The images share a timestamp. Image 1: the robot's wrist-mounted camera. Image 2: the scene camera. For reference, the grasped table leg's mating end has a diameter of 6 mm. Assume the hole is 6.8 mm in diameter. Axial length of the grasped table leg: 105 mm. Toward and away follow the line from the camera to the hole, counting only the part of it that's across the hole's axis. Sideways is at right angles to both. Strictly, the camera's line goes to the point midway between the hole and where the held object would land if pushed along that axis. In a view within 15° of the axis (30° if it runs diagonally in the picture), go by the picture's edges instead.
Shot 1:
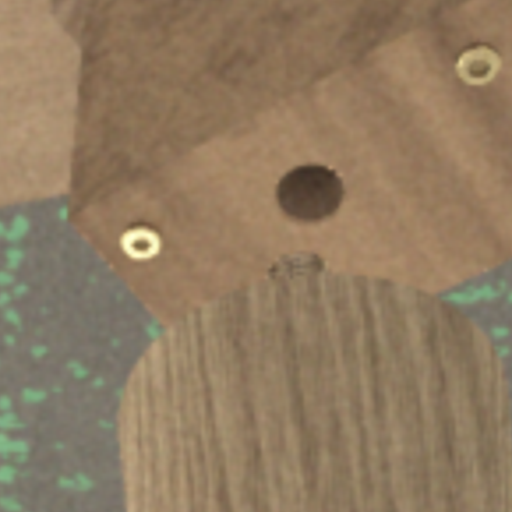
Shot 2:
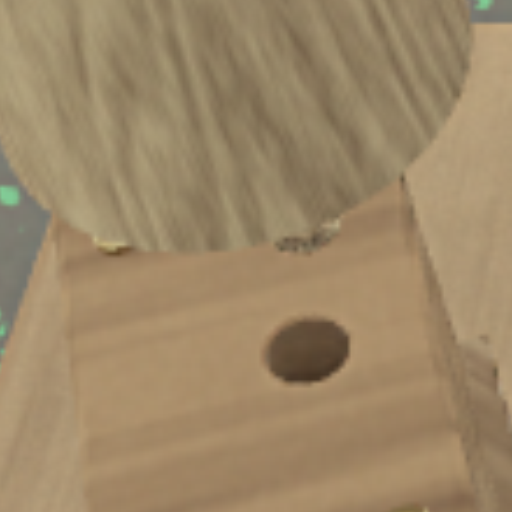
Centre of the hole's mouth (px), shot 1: (310, 194)
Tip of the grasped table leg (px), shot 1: (298, 274)
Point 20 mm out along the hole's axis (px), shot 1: (314, 337)
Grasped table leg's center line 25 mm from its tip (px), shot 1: (317, 476)
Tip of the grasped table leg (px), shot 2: (304, 225)
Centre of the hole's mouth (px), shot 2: (307, 348)
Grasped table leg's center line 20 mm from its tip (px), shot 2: (232, 54)
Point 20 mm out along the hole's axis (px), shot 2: (244, 188)
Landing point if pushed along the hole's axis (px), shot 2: (347, 341)
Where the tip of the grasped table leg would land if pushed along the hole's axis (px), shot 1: (296, 171)
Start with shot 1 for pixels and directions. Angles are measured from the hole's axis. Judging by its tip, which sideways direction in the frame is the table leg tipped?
Left
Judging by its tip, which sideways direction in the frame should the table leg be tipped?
Right
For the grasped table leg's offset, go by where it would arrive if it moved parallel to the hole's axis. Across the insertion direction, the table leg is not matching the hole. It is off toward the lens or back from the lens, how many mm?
Toward the lens, 3.0 mm.
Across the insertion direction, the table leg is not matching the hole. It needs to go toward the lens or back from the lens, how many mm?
Back from the lens, 3.0 mm.
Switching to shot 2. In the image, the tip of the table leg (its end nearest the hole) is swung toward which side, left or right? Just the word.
right
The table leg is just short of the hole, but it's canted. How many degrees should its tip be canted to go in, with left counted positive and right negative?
+2°
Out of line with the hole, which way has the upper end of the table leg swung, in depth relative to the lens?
Toward the lens
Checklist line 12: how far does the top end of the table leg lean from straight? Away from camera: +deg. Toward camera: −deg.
-2°
